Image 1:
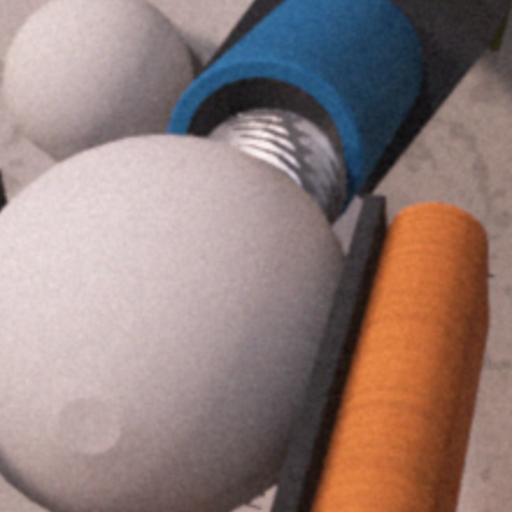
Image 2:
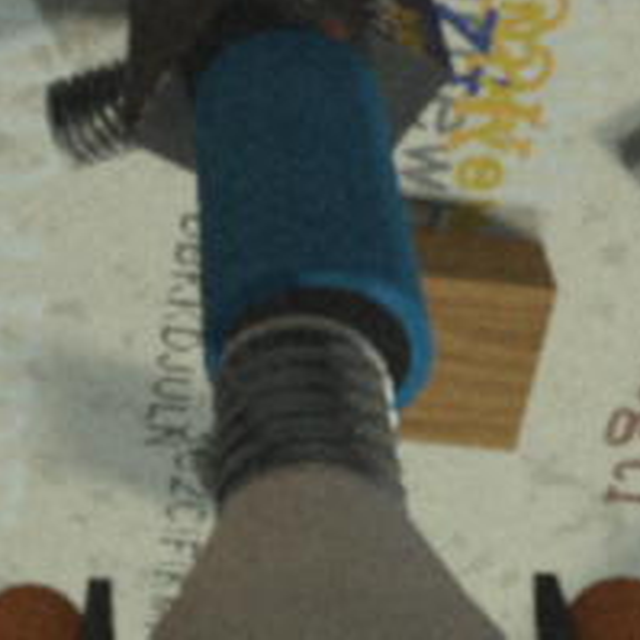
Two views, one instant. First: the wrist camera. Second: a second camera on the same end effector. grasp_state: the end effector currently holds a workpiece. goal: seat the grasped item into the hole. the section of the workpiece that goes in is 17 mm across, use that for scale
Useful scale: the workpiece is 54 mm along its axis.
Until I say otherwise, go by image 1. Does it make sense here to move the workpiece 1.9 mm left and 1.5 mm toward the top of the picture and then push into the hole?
Yes. It's already straight, so go ahead.
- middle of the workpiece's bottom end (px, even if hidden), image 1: [273, 178]
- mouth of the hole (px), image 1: [264, 154]
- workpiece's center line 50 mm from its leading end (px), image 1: [107, 401]
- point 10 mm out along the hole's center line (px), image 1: [237, 185]
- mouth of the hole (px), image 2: [317, 357]
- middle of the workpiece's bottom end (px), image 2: [299, 378]
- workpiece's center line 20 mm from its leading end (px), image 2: [317, 577]
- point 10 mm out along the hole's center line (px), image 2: [328, 446]
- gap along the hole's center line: 3.6 mm
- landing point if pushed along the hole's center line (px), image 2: [296, 348]
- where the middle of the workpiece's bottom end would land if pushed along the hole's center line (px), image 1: [281, 166]
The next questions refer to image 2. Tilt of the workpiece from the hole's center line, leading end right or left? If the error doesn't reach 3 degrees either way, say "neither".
neither
